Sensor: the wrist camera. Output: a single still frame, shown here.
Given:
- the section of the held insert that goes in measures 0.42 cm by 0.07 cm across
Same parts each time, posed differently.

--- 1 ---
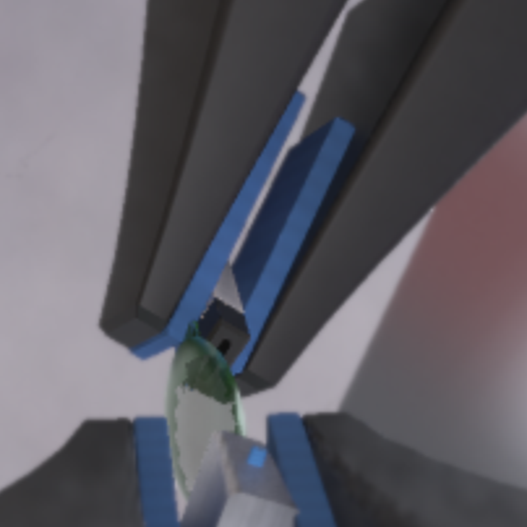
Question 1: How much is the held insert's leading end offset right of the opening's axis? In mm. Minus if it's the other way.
-2.2

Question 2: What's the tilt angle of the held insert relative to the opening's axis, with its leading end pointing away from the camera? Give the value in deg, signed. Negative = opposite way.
1

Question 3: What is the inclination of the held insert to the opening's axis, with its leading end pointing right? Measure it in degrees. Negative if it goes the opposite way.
-1
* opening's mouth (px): (215, 359)
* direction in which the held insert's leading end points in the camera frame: [-0.04, -0.25, 0.97]

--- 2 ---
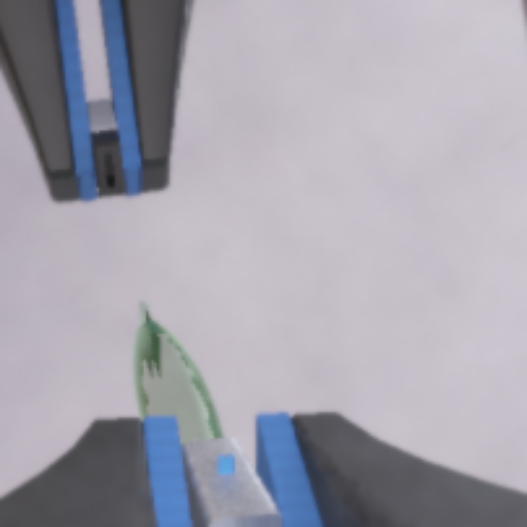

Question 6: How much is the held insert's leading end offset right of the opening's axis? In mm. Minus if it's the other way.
0.3

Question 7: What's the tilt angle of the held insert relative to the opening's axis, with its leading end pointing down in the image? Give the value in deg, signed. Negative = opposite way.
-2

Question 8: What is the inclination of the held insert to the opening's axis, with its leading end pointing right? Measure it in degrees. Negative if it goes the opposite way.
-4
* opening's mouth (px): (109, 170)
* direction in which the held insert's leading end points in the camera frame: [-0.13, -0.31, 0.94]

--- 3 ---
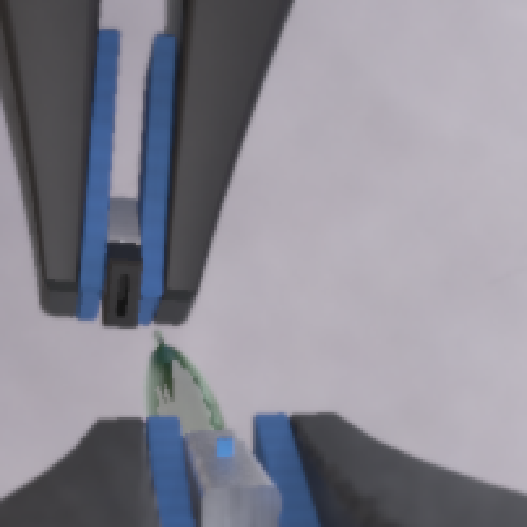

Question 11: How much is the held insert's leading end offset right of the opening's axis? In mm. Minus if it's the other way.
2.6

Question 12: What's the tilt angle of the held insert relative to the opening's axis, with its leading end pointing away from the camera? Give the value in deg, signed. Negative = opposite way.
2

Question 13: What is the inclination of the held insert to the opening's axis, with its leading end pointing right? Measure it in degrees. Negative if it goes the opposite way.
-4
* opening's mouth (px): (122, 295)
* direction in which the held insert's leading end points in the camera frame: [-0.10, -0.22, 0.97]

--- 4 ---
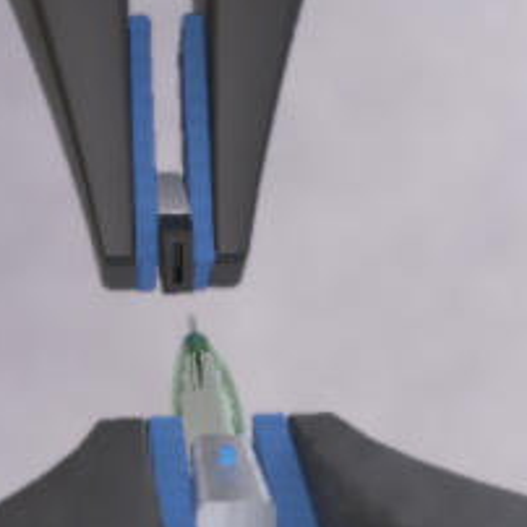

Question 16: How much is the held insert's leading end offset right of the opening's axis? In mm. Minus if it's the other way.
0.0

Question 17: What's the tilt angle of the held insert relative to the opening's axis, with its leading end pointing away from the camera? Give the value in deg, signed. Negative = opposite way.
0

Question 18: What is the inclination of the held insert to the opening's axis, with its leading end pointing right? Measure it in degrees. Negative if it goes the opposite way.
0
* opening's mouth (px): (178, 263)
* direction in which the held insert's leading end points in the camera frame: [-0.03, -0.27, 0.96]

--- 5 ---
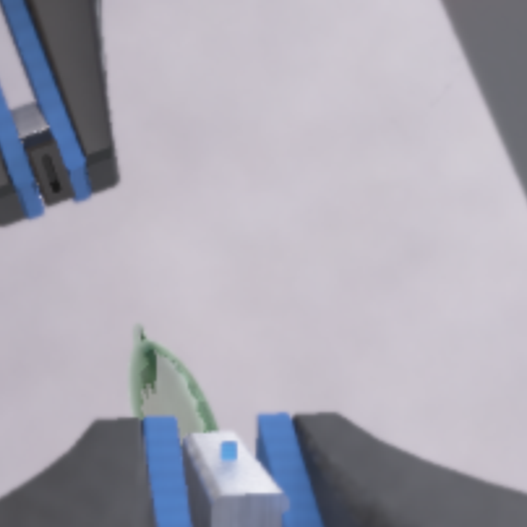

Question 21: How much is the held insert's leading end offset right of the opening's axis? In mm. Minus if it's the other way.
4.0

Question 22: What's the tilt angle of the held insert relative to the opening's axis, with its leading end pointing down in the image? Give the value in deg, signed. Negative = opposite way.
-1

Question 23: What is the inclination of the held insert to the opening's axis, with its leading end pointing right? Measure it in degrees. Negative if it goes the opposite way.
0
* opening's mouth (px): (51, 173)
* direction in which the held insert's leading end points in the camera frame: [-0.15, -0.24, 0.96]

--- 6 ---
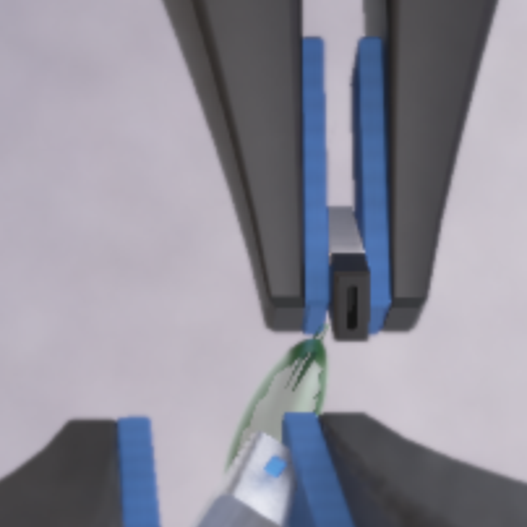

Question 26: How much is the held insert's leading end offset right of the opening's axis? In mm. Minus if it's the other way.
-3.9

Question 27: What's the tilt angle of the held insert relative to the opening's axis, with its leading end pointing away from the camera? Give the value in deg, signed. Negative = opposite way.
3

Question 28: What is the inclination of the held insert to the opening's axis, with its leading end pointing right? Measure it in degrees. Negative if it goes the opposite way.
11
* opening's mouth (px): (352, 307)
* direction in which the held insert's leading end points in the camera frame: [0.25, -0.25, 0.94]

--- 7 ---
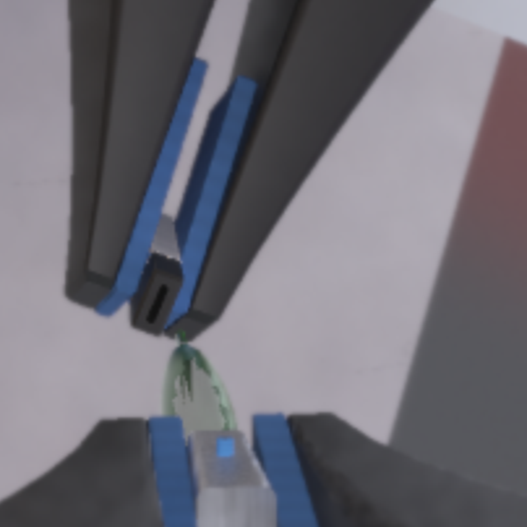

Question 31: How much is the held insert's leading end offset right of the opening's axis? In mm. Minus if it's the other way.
1.5

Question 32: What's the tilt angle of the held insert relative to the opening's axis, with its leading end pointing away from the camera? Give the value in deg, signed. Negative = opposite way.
3

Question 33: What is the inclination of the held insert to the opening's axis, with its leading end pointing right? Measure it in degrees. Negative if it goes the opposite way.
-2
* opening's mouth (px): (157, 304)
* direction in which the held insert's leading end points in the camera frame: [-0.05, -0.22, 0.97]

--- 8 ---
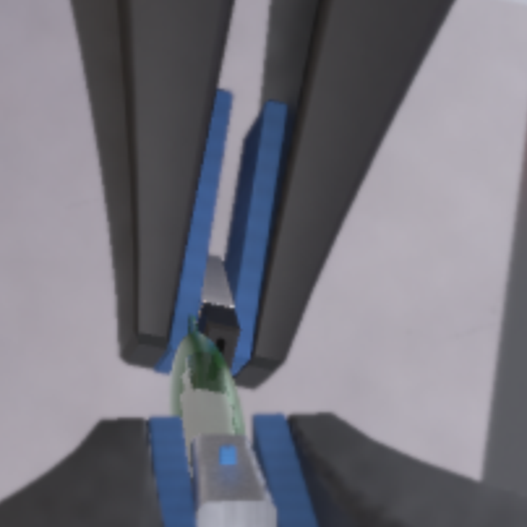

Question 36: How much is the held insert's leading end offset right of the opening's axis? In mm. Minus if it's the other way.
-1.8

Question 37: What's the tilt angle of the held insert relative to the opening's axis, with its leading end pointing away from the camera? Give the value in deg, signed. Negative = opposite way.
0

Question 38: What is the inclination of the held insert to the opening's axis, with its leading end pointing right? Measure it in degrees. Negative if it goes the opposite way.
0
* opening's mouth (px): (216, 359)
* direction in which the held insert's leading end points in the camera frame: [-0.03, -0.27, 0.96]
